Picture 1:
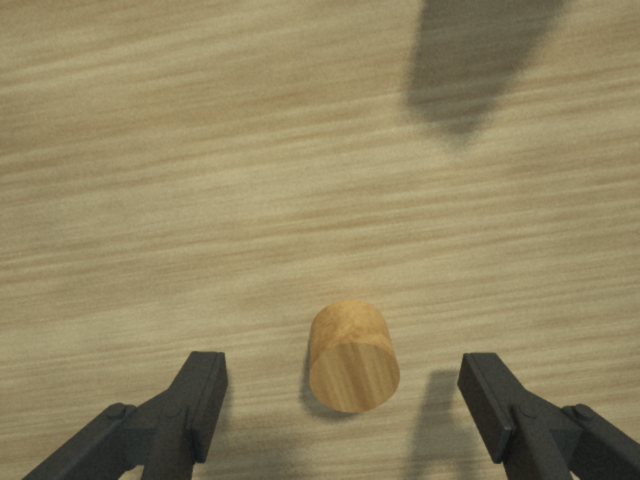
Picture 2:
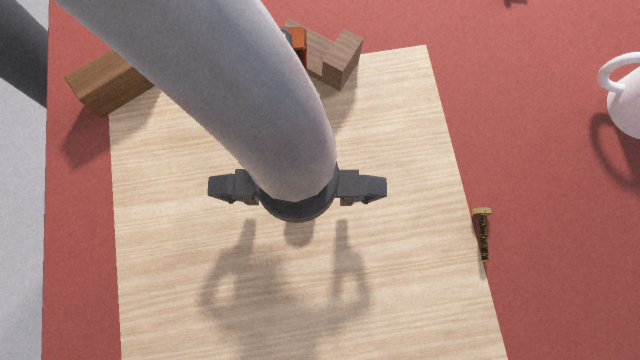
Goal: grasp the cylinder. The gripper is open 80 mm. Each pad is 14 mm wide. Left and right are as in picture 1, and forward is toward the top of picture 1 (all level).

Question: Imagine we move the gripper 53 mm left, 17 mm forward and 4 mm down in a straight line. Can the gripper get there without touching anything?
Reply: No
